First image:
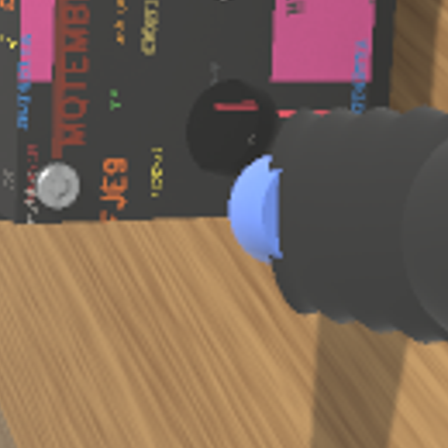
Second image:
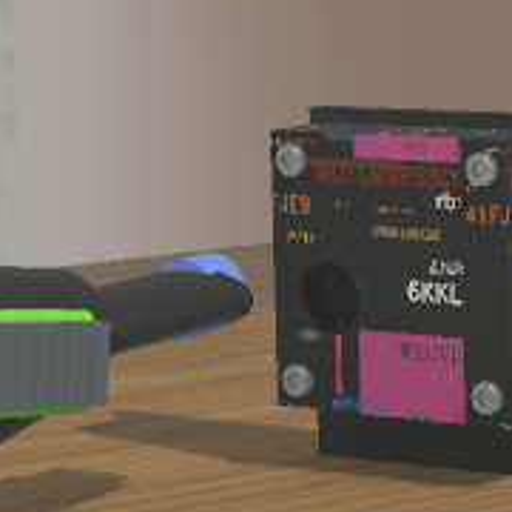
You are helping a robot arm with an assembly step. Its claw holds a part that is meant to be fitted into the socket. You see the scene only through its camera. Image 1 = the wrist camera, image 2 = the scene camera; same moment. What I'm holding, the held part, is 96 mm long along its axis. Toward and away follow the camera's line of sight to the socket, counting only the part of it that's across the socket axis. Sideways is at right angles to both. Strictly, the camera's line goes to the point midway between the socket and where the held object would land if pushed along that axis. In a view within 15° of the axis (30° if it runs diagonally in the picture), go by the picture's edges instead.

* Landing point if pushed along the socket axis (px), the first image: [202, 173]
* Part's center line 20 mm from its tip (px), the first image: [348, 216]
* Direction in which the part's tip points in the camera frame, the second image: [0.40, -0.08, 0.91]
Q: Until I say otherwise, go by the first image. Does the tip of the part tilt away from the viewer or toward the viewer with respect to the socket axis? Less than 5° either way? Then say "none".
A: none
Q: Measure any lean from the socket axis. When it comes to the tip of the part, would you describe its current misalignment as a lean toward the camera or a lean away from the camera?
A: Away
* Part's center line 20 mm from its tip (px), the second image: [158, 306]
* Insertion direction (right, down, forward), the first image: [-0.43, -0.17, 0.89]
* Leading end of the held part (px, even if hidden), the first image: [278, 209]
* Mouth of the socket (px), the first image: [233, 129]
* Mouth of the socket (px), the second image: [327, 298]
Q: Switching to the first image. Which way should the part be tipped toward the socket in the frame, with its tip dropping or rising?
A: rising
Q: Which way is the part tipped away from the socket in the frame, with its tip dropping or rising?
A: dropping
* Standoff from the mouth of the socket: 26.5 mm
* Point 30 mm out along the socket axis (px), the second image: [229, 320]
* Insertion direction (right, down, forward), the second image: [0.54, -0.08, 0.84]
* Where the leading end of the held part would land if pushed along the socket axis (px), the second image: [301, 273]
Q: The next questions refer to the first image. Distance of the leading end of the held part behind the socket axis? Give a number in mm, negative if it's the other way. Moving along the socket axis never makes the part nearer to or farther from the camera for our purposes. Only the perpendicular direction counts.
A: -1.8
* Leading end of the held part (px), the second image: [214, 291]
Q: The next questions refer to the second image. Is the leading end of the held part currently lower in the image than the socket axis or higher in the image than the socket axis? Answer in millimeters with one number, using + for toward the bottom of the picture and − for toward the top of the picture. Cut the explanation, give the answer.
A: -5.9
